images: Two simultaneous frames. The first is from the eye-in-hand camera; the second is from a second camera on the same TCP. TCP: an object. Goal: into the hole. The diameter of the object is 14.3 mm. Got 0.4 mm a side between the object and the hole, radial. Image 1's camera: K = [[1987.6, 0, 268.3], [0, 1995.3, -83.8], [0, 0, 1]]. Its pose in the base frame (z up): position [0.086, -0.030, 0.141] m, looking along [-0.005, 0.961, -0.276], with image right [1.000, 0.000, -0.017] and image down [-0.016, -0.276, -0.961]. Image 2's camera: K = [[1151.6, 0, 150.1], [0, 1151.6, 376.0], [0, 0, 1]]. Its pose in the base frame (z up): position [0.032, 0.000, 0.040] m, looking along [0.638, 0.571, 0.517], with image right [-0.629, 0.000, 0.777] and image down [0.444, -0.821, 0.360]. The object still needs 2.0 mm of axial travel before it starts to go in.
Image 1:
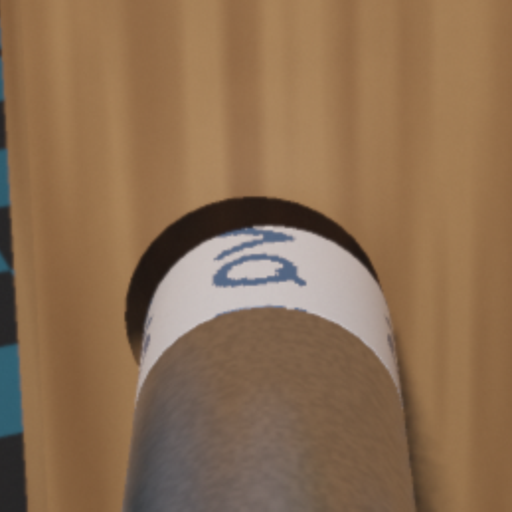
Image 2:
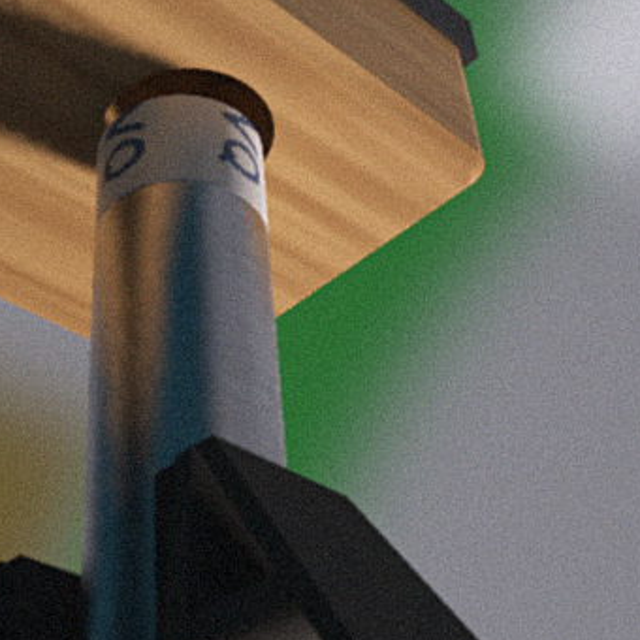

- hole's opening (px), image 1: (254, 316)
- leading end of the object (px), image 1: (268, 338)
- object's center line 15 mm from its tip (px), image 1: (268, 482)
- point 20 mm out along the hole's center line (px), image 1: (252, 510)
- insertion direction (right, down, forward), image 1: [0.00, -0.28, 0.96]
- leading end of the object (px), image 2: (179, 155)
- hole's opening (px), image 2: (188, 136)
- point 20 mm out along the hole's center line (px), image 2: (192, 316)
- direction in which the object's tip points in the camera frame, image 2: [0.00, -0.82, 0.57]
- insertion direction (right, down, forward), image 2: [0.00, -0.82, 0.57]
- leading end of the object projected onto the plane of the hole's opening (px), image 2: (178, 139)
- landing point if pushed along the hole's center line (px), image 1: (268, 322)
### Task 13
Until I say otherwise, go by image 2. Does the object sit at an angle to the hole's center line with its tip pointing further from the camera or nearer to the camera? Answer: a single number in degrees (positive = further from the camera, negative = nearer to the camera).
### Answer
0.0
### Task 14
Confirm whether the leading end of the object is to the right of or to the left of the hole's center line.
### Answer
left
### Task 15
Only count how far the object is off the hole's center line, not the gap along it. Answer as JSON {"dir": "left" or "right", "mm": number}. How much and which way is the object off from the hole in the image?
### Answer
{"dir": "left", "mm": 0.8}
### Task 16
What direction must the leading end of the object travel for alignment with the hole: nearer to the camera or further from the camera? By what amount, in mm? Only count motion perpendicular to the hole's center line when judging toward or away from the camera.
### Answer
nearer, 0.4 mm
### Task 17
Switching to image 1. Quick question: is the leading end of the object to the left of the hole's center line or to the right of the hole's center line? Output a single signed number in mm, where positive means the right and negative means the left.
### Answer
0.8
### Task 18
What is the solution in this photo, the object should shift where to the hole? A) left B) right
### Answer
A
